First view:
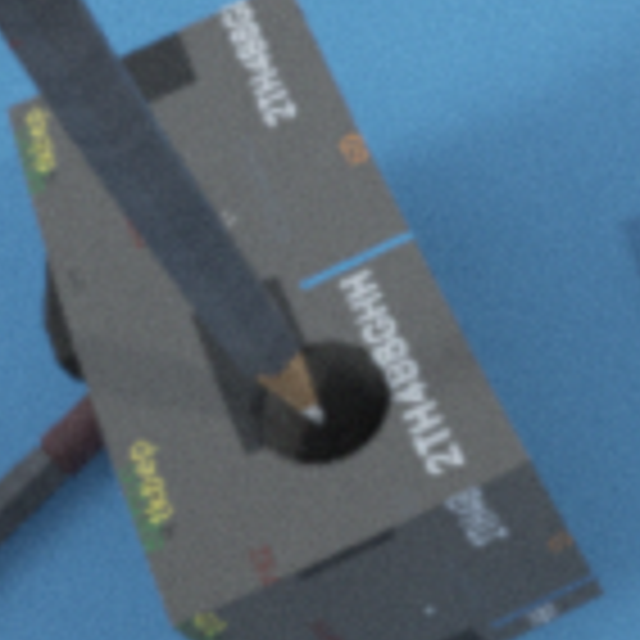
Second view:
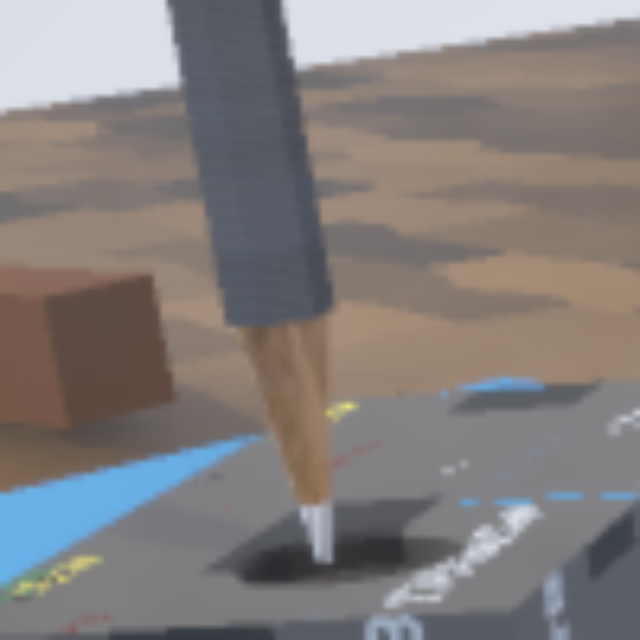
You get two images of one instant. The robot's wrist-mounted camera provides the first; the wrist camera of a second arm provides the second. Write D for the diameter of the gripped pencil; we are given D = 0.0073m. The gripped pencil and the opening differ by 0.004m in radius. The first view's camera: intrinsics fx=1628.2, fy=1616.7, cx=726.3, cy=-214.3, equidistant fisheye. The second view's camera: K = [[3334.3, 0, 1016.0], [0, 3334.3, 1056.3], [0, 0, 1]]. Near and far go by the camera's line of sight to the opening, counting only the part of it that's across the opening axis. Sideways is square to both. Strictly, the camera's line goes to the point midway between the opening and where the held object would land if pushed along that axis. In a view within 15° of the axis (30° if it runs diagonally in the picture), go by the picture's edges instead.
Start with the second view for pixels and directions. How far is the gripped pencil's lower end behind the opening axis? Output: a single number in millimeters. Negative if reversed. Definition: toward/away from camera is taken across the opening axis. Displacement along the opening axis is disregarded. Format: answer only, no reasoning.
-1.4
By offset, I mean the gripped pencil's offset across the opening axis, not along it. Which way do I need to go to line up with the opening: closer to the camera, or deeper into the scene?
Deeper into the scene.
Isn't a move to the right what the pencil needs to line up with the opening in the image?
Yes
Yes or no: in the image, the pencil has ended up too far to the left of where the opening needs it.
Yes
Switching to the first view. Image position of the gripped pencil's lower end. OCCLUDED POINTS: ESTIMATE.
(317, 417)
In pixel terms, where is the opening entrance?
(321, 399)
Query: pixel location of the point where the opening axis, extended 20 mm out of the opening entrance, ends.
(259, 312)
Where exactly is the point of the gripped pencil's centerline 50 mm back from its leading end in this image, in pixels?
(137, 163)
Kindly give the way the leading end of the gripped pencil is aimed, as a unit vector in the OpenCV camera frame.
[0.11, 0.72, 0.68]
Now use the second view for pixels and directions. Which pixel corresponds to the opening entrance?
(350, 556)
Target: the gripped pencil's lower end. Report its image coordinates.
(324, 562)
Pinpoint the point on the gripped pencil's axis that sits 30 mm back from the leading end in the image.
(244, 108)
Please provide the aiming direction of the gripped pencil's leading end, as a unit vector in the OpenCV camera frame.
[0.10, 0.92, 0.37]
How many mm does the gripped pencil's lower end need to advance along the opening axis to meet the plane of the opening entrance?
0.2 mm
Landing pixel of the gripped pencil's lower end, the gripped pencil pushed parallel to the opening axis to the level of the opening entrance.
(324, 564)
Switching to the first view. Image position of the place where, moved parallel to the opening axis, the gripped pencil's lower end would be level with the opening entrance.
(318, 418)
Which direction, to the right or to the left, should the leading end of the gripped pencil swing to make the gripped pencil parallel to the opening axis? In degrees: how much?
left, 0.1°
